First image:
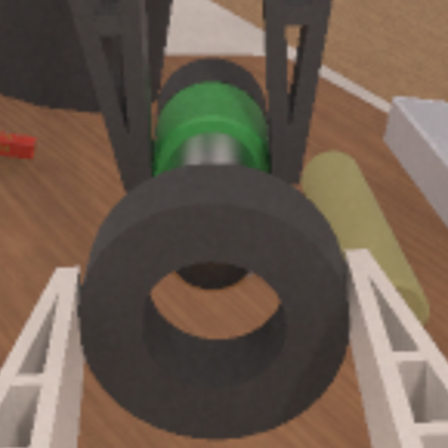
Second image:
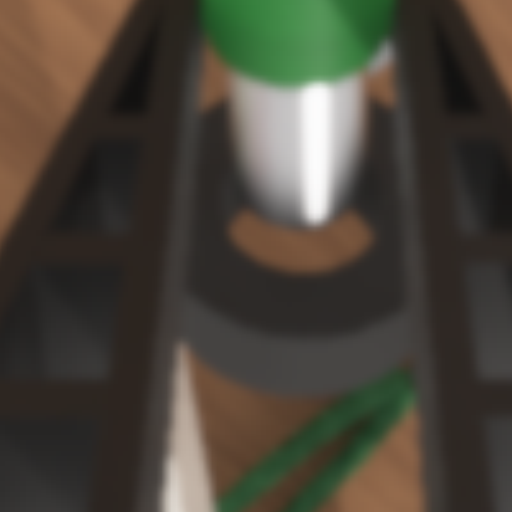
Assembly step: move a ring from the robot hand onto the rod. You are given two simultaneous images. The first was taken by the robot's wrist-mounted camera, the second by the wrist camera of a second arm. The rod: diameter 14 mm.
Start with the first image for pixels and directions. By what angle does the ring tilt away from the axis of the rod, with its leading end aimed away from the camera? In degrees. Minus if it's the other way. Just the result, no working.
0

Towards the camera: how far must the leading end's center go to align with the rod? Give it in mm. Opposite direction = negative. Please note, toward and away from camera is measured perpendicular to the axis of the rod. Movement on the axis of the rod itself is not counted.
1

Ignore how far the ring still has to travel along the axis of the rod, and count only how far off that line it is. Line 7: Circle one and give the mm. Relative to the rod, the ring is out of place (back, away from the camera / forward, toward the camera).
Back, away from the camera, 1 mm
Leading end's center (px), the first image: (216, 279)
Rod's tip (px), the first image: (212, 250)
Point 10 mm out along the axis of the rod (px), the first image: (212, 287)
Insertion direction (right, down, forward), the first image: [-0.01, -0.42, 0.91]
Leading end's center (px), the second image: (303, 199)
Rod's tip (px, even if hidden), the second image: (298, 179)
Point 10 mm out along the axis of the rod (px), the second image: (299, 233)
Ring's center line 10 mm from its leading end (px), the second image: (299, 250)
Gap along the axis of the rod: 6 mm
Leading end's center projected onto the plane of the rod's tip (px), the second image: (302, 168)
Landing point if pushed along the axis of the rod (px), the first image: (216, 259)
